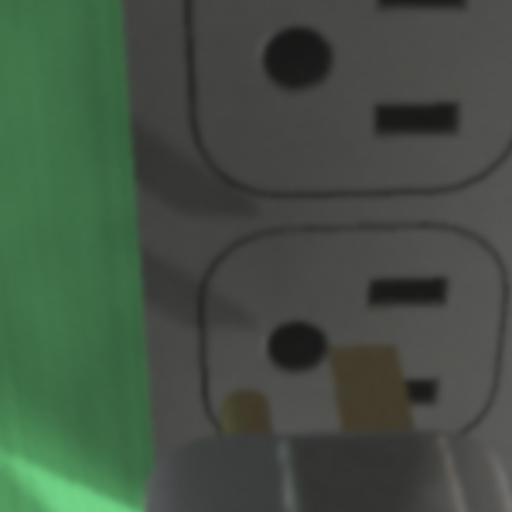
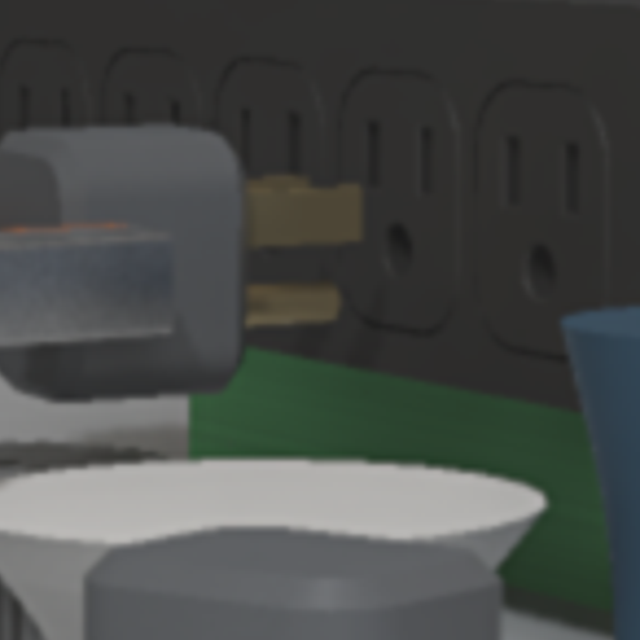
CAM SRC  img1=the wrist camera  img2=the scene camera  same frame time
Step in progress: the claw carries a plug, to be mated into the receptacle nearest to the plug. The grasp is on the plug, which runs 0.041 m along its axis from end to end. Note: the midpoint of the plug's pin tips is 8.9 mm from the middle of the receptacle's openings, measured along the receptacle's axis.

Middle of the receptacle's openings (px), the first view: (353, 345)
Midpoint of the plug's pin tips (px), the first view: (305, 403)
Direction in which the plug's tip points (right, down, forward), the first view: [0.00, -0.61, 0.79]
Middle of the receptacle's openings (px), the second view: (397, 201)
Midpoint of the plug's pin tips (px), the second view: (333, 251)
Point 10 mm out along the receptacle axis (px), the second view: (324, 205)
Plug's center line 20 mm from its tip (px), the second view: (184, 259)
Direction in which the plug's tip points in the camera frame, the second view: [0.88, -0.08, 0.46]
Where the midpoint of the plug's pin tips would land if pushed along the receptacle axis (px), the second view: (398, 248)
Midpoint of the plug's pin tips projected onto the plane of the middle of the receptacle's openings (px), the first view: (299, 349)

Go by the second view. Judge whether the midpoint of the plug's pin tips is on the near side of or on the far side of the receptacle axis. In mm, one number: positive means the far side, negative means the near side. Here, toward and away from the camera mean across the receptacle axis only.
+0.3
